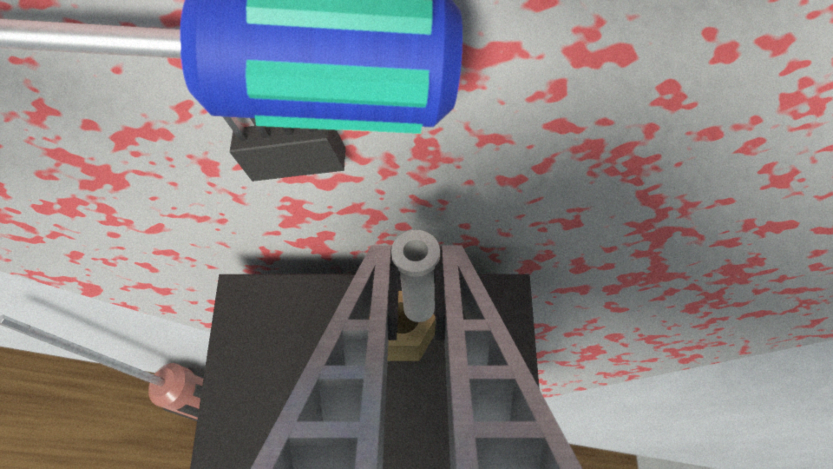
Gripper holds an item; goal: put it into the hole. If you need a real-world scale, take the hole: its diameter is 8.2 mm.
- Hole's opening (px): (402, 317)
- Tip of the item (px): (419, 307)
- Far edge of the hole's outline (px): (402, 302)
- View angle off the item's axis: 25 degrees
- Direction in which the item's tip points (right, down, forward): [0.03, 0.52, 0.85]
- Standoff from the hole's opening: 6.8 mm
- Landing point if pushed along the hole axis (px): (419, 318)
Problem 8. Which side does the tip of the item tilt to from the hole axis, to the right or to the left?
Right
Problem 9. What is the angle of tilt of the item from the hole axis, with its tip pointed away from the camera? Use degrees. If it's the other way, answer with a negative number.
-3
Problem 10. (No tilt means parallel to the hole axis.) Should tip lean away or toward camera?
away
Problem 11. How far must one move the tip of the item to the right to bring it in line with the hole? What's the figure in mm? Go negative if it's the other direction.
-4.1
